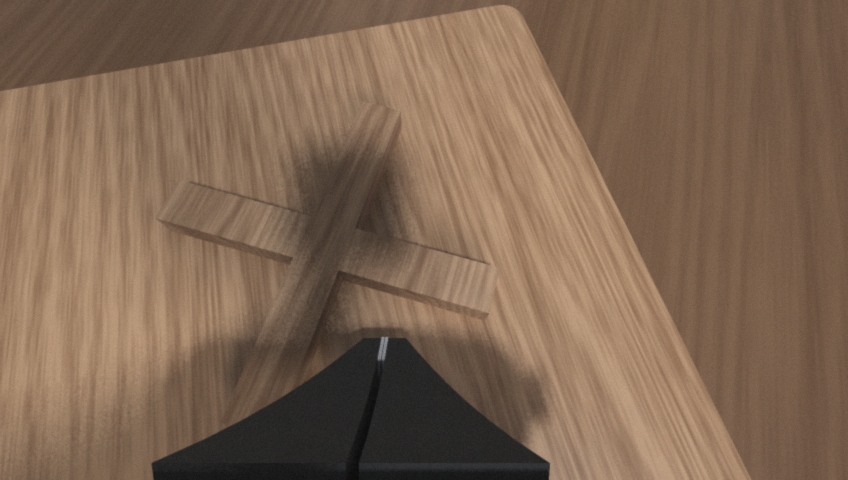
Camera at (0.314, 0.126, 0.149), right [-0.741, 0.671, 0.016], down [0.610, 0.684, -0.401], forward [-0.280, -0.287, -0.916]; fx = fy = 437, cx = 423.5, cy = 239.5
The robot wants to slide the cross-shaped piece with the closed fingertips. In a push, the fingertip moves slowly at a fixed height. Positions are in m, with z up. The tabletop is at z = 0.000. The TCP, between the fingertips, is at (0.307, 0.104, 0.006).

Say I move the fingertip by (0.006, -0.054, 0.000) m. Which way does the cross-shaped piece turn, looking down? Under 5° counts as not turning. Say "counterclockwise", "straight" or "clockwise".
clockwise
